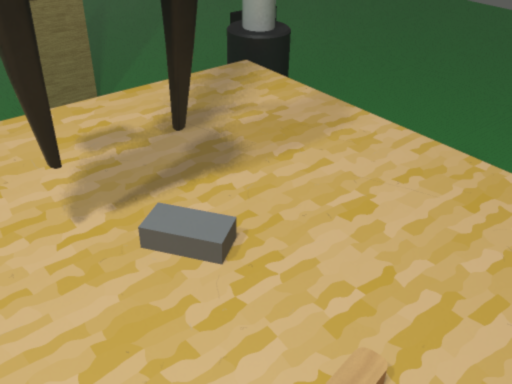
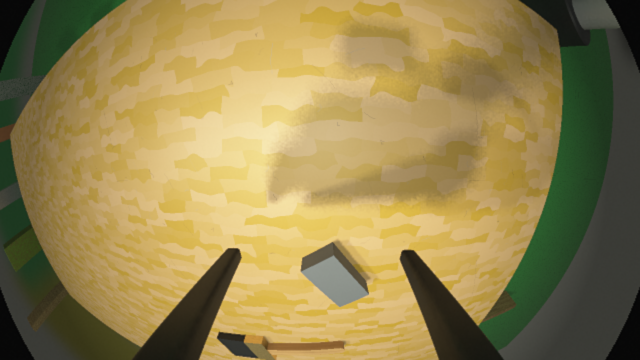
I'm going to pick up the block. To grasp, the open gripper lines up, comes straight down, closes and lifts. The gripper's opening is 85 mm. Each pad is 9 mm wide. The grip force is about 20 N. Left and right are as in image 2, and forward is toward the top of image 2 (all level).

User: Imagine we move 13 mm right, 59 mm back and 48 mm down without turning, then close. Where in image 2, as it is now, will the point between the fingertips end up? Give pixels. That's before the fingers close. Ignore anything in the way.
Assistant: [336, 273]

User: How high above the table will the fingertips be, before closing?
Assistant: 5 mm

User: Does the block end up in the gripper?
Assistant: Yes.

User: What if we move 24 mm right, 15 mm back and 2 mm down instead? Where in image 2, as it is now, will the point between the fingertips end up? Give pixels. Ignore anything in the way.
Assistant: [363, 275]

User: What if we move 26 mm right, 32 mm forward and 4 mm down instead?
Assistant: [376, 197]

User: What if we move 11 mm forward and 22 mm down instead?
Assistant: [320, 218]

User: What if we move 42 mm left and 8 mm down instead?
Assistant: [245, 245]

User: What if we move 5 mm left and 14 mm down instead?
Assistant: [312, 241]

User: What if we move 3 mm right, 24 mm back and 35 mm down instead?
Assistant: [324, 251]

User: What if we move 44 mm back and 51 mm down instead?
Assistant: [320, 258]

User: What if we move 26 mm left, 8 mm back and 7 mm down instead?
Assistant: [274, 258]
